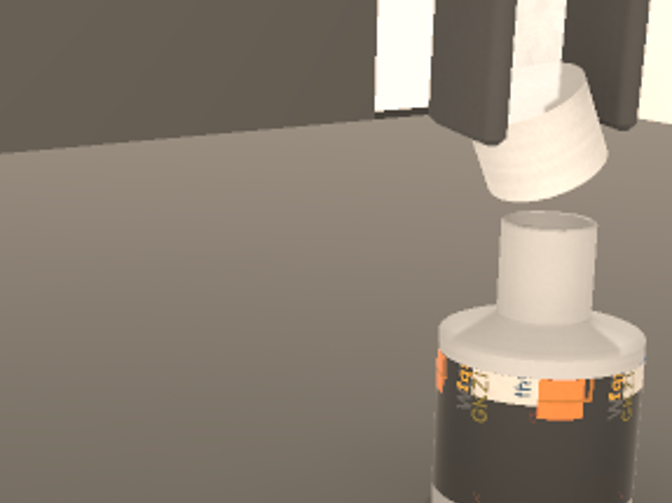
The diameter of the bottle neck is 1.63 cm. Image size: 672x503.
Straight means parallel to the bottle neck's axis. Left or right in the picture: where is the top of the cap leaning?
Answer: Left
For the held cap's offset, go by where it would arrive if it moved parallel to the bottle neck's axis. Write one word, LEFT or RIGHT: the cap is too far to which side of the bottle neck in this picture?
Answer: LEFT
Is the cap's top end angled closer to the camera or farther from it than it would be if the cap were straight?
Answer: It's angled closer to the camera.
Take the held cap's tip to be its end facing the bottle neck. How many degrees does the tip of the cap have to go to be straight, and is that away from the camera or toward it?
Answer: 18°, toward the camera
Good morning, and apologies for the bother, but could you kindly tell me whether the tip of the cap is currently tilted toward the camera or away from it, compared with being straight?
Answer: Away
